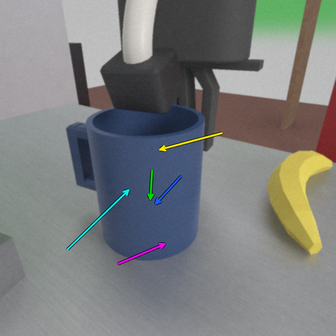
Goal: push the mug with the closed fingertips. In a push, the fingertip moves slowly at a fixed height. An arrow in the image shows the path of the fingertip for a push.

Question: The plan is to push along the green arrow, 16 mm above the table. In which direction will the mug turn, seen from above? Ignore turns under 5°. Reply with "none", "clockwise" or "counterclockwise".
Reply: clockwise
